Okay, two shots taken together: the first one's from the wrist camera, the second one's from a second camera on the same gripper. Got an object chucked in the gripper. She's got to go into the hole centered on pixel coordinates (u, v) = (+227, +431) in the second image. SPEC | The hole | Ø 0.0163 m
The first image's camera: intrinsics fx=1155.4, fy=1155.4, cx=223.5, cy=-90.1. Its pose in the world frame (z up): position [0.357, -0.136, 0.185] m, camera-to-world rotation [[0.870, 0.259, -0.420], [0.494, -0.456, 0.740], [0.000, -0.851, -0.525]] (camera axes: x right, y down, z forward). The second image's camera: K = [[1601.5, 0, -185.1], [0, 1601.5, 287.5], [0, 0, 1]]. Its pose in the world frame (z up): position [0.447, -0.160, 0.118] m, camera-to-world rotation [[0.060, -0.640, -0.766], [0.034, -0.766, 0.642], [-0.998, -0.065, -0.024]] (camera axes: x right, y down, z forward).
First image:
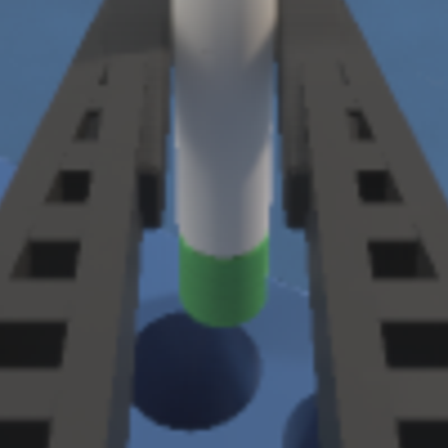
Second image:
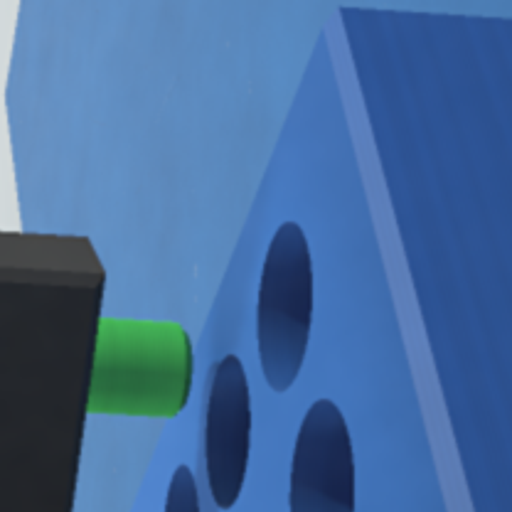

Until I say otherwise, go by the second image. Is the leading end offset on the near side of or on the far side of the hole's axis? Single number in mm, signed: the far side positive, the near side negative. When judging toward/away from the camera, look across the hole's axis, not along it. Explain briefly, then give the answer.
The second image: leading end at (182, 370), hole at (227, 431)
The first image: leading end at (223, 296), hole at (191, 367)
Let g be the gap along the axis, d the offset away from the second image's camera, and s the offset downward in the second image
s ≈ -6.2 mm
In the second image it looks 5.0 mm out along the axis: 0.96 g + 0.28 d + 0.01 s = 5.0
In the first image it looks 7.8 mm out along the axis: 0.6 g + 0.75 d - 0.29 s = 7.8
Solving: g = 3.8 mm, d = 4.9 mm
So: 4.9
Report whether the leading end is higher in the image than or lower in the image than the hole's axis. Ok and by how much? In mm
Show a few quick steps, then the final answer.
Leading end at (182, 370), hole at (227, 431)
Gap along the axis ≈ 3.7 mm
Pushed straight in, it lands at (216, 372)
Its miss has a component of 58.2 px toward the top of the picture
Scale that way ≈ 9.42 px/mm
Offset = 58.2 / 9.42 = 6.2 mm
So: higher, 6.2 mm
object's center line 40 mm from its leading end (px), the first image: (224, 30)
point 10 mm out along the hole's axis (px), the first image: (190, 309)
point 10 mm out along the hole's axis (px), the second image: (132, 425)
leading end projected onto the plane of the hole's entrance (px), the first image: (223, 317)
